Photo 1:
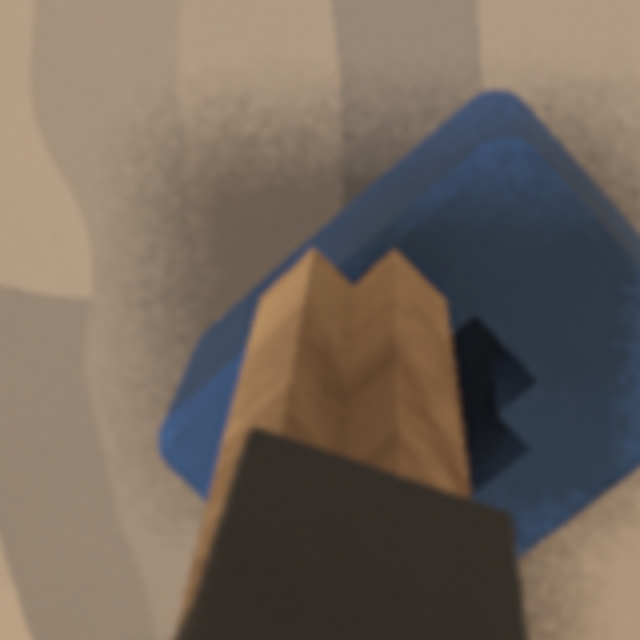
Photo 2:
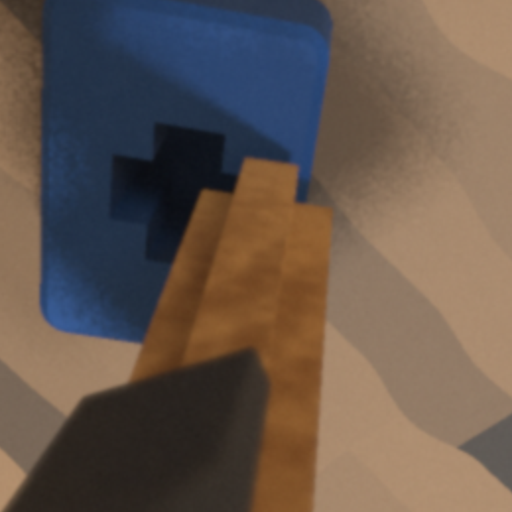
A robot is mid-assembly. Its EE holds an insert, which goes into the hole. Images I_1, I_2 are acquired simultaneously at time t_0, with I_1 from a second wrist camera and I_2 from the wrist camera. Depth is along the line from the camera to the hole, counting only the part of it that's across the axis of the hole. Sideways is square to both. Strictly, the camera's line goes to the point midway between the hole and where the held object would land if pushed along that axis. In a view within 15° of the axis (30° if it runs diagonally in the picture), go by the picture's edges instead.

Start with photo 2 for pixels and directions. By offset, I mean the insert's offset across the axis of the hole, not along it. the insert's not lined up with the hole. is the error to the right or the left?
to the right

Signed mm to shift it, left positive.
12.5 mm

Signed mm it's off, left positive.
-12.5 mm

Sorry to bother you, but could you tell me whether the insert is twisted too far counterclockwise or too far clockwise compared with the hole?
Counterclockwise

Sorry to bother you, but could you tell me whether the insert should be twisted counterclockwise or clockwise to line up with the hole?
Clockwise

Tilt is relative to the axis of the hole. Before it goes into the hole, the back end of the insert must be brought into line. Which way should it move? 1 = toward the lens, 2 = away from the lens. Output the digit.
1
